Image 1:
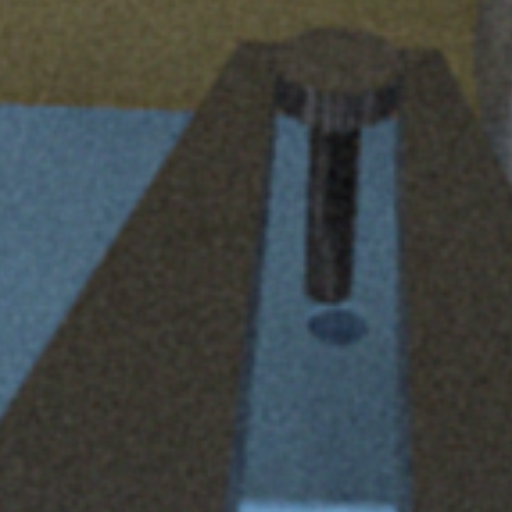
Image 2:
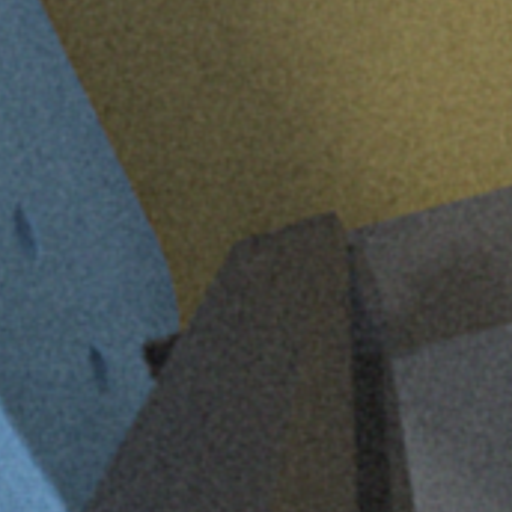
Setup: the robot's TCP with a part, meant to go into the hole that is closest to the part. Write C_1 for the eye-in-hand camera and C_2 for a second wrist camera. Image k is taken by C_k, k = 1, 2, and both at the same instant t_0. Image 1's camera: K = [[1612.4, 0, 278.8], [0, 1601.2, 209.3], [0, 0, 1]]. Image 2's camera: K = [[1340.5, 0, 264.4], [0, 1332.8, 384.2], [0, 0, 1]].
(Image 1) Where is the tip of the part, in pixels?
[327, 291]
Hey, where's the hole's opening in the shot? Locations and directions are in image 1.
[338, 322]
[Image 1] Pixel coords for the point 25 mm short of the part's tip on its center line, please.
[338, 73]
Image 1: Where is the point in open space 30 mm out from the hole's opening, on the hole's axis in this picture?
[354, 66]
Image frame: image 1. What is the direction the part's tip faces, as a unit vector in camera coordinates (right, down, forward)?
[-0.02, 0.81, 0.59]
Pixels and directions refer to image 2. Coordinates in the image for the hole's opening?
[102, 366]
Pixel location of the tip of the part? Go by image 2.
[149, 361]
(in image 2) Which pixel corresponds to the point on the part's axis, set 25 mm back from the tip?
[360, 299]
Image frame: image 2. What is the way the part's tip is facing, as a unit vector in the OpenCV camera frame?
[-0.93, 0.26, 0.25]
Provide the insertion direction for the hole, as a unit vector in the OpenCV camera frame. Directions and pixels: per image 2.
[-0.94, 0.27, 0.22]
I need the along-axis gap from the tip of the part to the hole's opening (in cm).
0.70 cm
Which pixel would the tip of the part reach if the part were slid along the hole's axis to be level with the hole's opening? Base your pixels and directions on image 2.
[93, 378]
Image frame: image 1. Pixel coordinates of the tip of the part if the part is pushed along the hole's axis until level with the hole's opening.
[324, 347]
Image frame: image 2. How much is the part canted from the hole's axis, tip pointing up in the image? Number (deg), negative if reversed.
0
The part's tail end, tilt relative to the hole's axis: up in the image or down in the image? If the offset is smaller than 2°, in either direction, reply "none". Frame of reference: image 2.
none
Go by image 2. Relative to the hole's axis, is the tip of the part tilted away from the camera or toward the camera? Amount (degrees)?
Away, 2°
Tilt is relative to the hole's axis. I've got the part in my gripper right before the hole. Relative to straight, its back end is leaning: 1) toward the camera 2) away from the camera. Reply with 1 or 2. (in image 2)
1
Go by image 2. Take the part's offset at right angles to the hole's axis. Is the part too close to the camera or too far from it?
Too close
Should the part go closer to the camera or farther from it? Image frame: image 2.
Farther
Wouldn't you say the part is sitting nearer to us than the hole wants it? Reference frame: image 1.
Yes
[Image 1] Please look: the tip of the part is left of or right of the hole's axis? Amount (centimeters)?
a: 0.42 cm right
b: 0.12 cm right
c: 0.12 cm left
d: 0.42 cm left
c
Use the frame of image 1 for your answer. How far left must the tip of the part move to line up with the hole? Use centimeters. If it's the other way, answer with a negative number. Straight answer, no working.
-0.12
